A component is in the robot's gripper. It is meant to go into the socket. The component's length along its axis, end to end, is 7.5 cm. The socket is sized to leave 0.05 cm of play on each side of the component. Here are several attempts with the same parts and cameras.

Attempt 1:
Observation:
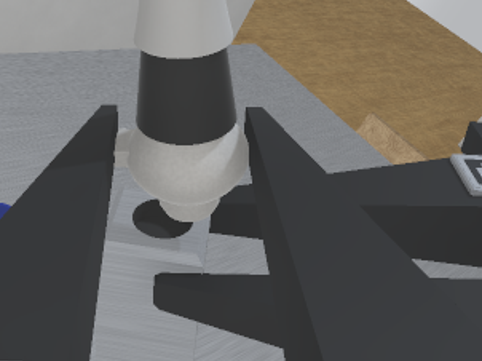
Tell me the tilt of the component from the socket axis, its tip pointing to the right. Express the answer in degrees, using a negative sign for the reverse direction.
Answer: 6

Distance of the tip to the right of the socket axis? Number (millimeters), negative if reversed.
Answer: 6.1

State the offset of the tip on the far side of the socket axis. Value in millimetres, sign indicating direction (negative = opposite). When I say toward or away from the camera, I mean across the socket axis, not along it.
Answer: -4.6

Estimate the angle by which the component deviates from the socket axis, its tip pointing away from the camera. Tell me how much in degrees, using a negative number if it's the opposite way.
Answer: 1

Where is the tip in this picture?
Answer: (189, 205)

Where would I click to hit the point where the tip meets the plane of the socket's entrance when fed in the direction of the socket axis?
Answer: (186, 232)

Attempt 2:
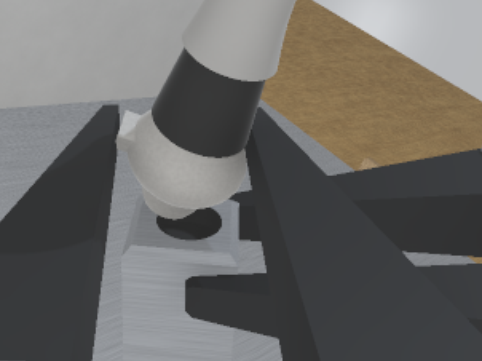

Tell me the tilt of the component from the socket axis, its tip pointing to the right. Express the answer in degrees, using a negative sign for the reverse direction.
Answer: -16

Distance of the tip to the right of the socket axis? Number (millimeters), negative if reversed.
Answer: -5.0

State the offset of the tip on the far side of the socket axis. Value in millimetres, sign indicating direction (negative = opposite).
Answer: 4.9

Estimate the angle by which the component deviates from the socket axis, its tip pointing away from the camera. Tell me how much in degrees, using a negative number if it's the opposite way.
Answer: 12

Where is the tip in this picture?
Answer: (167, 200)

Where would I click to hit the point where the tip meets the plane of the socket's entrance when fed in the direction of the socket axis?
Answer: (167, 207)

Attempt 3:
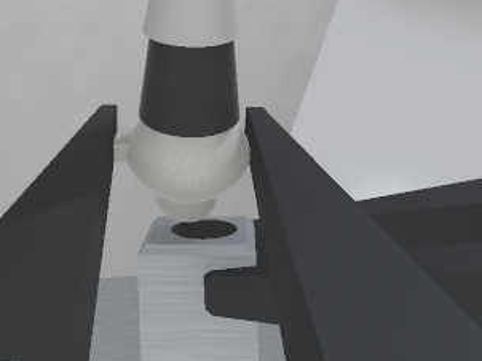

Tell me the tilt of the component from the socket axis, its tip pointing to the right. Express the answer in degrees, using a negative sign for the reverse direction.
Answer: -3

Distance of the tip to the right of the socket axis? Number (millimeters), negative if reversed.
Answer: -4.0

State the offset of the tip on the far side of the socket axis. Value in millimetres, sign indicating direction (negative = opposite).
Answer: 1.4

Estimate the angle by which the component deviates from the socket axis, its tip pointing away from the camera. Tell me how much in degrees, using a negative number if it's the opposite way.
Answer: 20

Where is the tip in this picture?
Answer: (186, 207)

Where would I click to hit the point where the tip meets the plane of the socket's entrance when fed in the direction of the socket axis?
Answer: (186, 227)

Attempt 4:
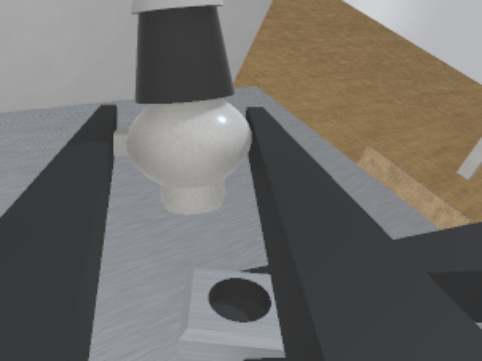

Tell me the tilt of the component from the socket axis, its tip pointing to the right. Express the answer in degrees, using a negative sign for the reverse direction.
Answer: 8

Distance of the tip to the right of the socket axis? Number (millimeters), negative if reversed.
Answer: -11.6

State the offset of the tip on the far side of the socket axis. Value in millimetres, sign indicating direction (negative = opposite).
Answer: -3.7

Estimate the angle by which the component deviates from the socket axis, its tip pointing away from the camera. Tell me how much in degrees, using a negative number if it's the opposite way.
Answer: -19

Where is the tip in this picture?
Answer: (194, 206)

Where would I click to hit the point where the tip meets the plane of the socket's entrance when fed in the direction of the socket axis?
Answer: (190, 305)

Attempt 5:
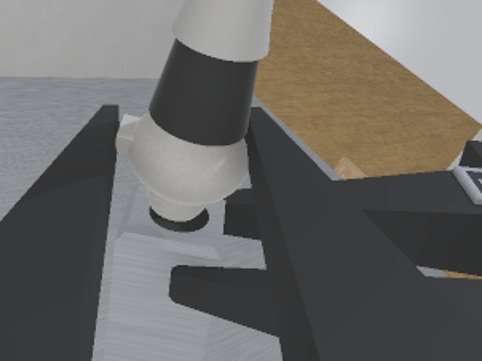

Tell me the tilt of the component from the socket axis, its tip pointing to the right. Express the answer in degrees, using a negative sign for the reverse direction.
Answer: -6

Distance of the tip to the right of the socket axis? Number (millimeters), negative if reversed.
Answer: -1.5

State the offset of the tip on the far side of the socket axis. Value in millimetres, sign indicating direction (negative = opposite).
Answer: -8.0

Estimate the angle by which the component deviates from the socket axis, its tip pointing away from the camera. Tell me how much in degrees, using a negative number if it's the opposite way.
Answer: 3

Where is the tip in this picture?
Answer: (174, 204)

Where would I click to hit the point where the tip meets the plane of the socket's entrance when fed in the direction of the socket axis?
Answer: (170, 232)

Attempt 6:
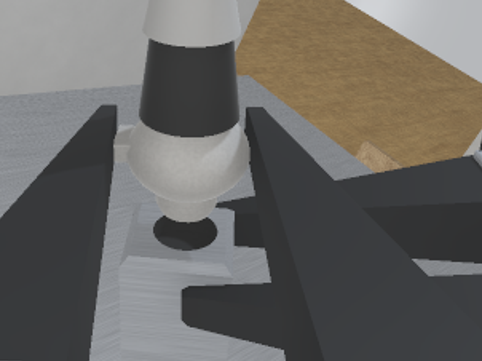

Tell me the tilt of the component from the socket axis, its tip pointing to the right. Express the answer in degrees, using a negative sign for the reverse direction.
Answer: 0

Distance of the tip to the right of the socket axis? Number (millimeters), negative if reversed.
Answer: 0.0

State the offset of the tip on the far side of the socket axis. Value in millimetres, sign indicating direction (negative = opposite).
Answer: 0.0

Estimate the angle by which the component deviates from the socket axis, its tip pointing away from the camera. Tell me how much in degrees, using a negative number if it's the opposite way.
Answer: 0

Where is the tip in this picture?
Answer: (186, 207)

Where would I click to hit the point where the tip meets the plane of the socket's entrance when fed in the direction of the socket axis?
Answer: (185, 230)

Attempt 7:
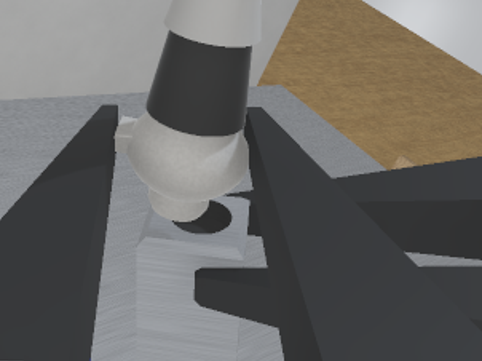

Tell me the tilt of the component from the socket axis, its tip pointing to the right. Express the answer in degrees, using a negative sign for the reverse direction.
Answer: -8

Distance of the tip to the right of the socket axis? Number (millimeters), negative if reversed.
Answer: -5.8

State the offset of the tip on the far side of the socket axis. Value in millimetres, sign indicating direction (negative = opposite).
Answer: -8.1

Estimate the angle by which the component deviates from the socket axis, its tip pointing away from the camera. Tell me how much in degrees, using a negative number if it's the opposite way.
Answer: -1

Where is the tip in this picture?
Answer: (176, 206)

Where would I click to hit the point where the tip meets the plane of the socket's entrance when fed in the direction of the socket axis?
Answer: (175, 234)

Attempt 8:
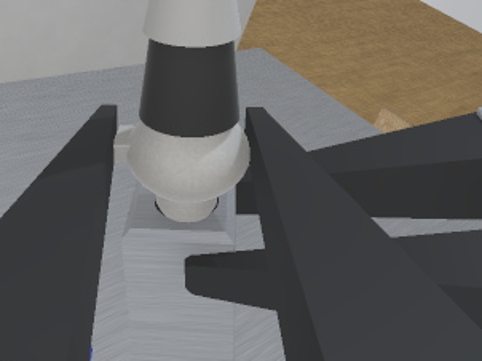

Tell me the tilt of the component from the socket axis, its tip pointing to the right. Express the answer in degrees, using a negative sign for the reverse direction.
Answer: -3

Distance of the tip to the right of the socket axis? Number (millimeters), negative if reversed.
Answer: -0.2

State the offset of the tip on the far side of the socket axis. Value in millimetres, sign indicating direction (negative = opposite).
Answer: -3.7

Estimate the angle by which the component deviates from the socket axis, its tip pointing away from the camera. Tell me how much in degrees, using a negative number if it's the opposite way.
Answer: -2

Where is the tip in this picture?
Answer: (186, 207)

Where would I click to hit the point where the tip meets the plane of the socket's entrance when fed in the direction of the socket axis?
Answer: (186, 210)
